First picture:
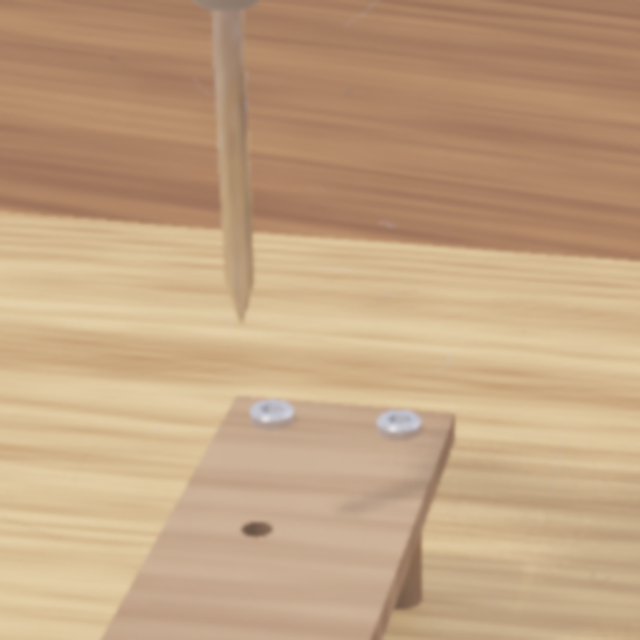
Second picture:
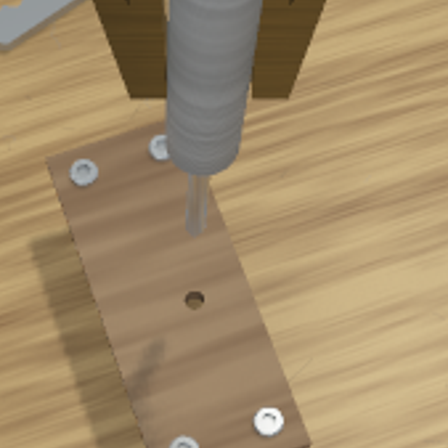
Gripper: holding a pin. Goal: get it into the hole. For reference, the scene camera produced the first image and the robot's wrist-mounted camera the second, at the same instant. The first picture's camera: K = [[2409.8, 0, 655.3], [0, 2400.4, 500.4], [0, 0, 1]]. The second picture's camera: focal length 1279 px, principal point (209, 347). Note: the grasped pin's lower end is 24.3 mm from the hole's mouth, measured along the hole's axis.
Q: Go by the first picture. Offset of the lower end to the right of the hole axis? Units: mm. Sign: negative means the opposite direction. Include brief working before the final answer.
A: Lower end at (241, 322), hole at (257, 529)
Gap along the axis ≈ 24.3 mm
Pushed straight in, it lands at (251, 532)
Its miss has a component of 6.1 px to the left
Scale that way ≈ 9.66 px/mm
Offset = 6.1 / 9.66 = 0.6 mm
So: -0.6
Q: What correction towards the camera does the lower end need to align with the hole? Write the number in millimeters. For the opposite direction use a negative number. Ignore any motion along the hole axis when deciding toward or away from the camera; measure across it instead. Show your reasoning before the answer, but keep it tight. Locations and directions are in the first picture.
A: The first picture: lower end at (241, 322), hole at (257, 529)
The second picture: lower end at (194, 236), hole at (194, 300)
Let g be the gap along the axis, d the offset away from the first picture's camera, and s the offset to the right in the first picture
s ≈ -0.6 mm
In the first picture it looks 20.7 mm out along the axis: 0.87 g + 0.5 d = 20.7
In the second picture it looks 9.7 mm out along the axis: 0.37 g - 0.78 d - 0.5 s = 9.7
Solving: g = 24.1 mm, d = -0.6 mm
So: -0.6
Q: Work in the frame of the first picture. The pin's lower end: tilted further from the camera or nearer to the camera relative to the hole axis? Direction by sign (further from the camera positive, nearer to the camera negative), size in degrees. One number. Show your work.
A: Lower end at (241, 322)
20 mm back along its center line: (232, 128)
If it were straight, that would be at (232, 134)
The difference has a component of 5.8 px further from the camera
At about 3.7 px/mm, that's 5.8 / 3.7 = 1.6 mm
Its back end leans asin(1.6 / 20) = 5° that way, so its lower end points nearer to the camera
So: -5
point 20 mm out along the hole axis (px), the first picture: (249, 358)
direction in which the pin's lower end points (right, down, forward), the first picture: [-0.03, 0.91, 0.42]
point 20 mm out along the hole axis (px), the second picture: (193, 253)
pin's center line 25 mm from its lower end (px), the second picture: (200, 170)
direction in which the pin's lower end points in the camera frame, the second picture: [-0.04, 0.27, 0.96]
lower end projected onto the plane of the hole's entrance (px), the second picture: (195, 295)
